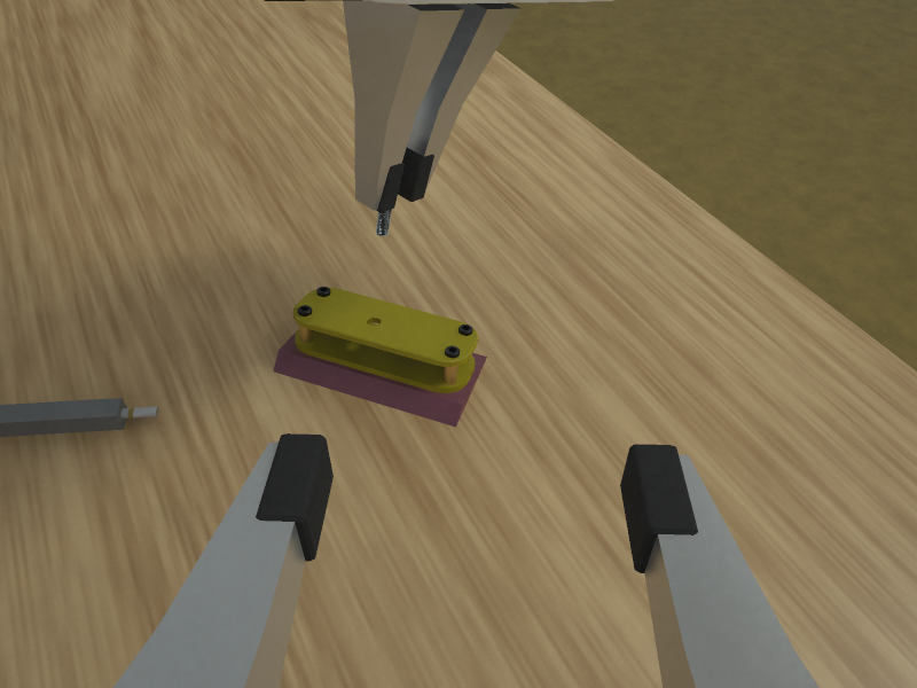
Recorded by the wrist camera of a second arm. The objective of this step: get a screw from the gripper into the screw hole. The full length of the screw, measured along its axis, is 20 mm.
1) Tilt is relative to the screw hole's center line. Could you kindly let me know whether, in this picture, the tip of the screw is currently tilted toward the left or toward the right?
The tip is tilted toward the left.
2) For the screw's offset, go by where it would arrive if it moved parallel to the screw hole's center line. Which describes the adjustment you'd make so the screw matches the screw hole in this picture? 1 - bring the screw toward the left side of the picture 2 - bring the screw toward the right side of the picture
1
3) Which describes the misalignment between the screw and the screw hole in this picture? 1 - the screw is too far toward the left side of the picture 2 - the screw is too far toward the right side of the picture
2
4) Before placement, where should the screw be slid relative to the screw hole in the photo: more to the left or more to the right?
It should be slid more to the left.
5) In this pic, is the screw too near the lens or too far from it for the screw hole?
Too near
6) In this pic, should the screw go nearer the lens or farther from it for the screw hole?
Farther
